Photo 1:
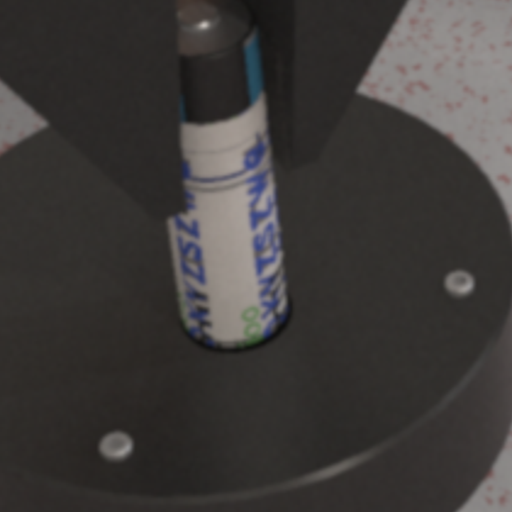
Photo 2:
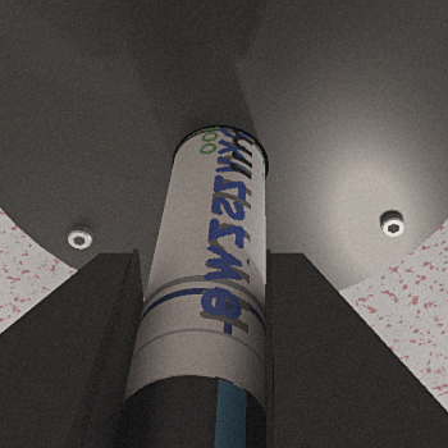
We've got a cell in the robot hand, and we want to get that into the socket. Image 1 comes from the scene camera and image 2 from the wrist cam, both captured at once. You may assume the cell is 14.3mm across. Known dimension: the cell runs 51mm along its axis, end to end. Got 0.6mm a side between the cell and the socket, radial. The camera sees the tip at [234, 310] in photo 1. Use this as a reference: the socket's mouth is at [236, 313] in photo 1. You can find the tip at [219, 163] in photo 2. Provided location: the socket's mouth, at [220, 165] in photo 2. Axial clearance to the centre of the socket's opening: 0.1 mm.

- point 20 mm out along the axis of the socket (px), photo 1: [223, 204]
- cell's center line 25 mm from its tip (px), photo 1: [217, 173]
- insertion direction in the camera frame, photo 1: [0.01, 0.80, 0.59]
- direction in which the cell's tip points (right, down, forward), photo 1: [0.01, 0.80, 0.59]
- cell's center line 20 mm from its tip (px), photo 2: [209, 265]
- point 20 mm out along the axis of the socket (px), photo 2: [210, 267]
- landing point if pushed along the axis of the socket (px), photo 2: [219, 163]
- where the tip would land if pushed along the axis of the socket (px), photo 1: [234, 311]
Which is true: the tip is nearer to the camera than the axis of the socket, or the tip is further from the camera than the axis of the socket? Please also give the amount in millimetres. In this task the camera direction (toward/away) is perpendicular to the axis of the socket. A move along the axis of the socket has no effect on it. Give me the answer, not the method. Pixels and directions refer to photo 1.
further, 0.4 mm
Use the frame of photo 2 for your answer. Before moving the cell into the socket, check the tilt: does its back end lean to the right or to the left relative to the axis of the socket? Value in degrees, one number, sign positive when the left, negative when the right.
0
